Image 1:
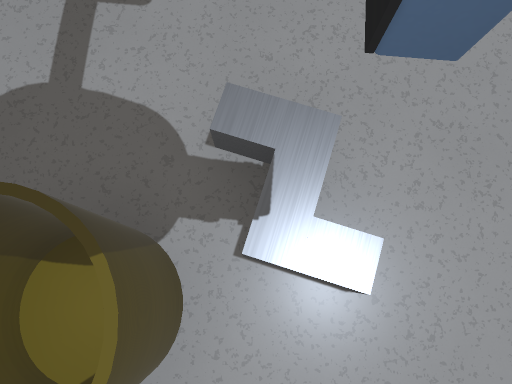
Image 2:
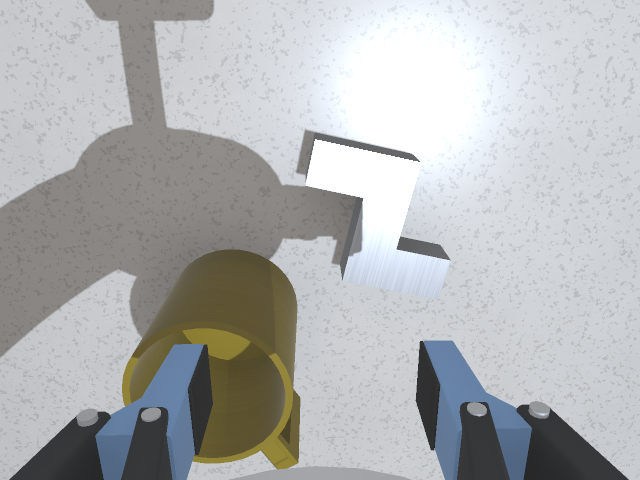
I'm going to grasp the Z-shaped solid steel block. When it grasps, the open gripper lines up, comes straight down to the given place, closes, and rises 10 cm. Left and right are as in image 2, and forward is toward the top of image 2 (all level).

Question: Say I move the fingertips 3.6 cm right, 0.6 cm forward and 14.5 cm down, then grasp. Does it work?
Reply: Yes
